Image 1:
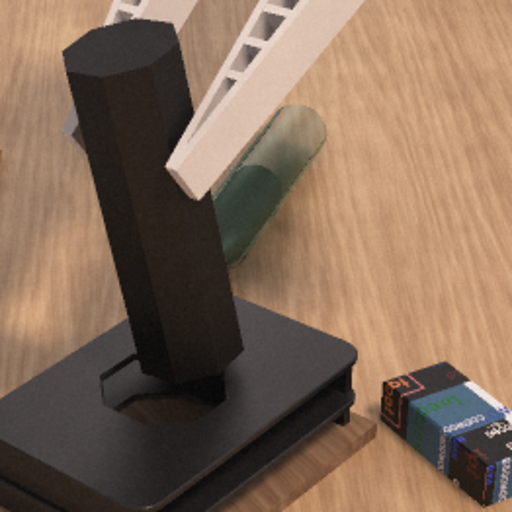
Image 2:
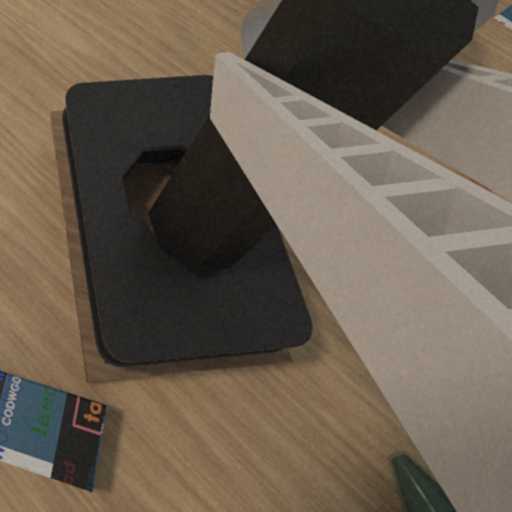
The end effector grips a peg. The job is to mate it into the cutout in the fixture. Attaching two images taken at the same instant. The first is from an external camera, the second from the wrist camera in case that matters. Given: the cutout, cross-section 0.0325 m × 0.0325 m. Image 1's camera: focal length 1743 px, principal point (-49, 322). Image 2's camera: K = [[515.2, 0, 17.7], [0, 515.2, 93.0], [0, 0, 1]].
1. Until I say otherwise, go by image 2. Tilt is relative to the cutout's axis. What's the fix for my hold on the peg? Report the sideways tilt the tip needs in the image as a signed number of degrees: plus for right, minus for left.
6°
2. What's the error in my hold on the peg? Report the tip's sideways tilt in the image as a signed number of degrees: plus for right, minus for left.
-6°
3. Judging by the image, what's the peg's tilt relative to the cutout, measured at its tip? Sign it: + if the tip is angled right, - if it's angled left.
-6°
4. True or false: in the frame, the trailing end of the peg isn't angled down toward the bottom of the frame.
True
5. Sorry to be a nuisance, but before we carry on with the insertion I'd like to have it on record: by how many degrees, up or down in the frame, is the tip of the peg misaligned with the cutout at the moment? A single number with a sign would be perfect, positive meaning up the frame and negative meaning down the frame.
-9°
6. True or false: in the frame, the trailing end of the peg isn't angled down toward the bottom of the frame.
True
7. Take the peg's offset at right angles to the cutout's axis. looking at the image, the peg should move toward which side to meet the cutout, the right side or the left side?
the left side
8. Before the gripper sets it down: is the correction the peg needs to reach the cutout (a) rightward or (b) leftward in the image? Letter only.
b
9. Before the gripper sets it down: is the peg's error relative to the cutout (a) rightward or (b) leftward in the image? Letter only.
a
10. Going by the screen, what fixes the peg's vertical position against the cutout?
Bring it higher
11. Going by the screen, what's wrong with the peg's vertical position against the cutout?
It's low
